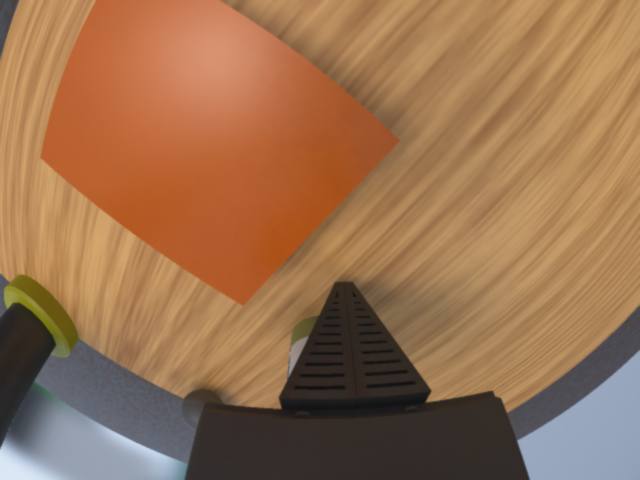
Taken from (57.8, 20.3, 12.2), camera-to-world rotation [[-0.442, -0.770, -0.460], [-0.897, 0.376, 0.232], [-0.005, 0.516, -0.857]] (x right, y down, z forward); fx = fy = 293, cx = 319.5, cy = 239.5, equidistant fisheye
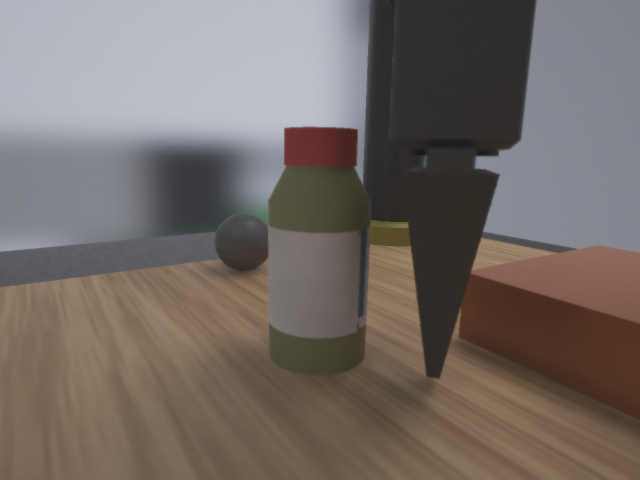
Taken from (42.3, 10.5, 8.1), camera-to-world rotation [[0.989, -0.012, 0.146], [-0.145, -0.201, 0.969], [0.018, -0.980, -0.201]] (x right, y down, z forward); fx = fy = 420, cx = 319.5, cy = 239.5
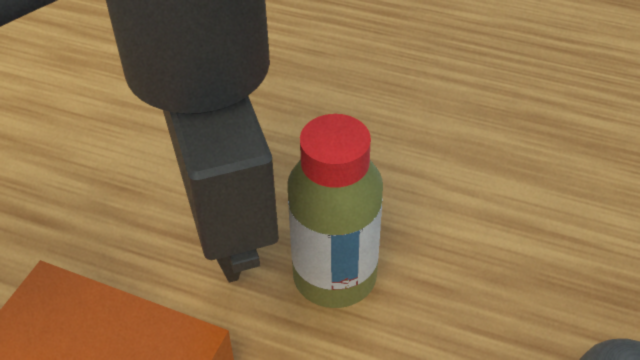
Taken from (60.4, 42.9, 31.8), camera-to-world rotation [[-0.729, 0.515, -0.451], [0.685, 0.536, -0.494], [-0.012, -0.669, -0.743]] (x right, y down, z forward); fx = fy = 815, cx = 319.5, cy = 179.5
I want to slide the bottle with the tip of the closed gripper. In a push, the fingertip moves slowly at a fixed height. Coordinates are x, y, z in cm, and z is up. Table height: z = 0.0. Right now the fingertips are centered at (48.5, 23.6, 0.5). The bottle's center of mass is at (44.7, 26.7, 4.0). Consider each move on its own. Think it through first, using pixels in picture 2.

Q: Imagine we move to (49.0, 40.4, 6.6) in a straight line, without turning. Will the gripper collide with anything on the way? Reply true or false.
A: Path of the gripper's tip: (433, 371) to (351, 176)
Height above the table: 0.5 cm to 6.6 cm
Nothing is in the way.
Answer: false

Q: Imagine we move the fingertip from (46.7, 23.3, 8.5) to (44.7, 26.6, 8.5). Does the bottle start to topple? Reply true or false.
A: Center of mass: (318, 257)
Path: (403, 141) to (321, 142)
The push is 8.5 cm up, and the edge of the base is 2.0 cm past the center of mass.
Tipping takes table friction over about 0.2, and most tables have more.
Answer: true
